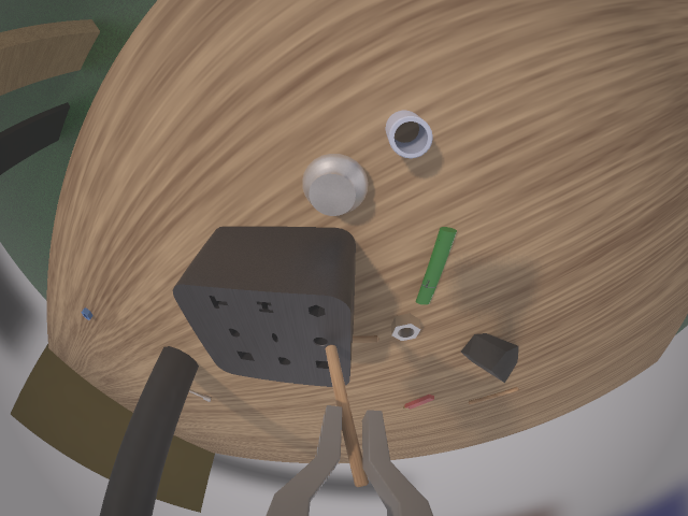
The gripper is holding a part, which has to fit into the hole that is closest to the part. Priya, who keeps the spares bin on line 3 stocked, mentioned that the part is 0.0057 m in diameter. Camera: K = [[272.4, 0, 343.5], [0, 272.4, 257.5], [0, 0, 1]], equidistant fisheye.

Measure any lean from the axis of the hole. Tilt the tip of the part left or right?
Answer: Right
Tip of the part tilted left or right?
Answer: Left
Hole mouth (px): [320, 341]
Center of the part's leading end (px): [330, 346]
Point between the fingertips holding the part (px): [352, 414]
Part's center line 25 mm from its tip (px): [340, 391]
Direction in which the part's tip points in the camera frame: [-0.20, -0.64, 0.74]
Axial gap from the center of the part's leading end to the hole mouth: 2 mm
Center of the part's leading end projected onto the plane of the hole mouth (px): [330, 343]
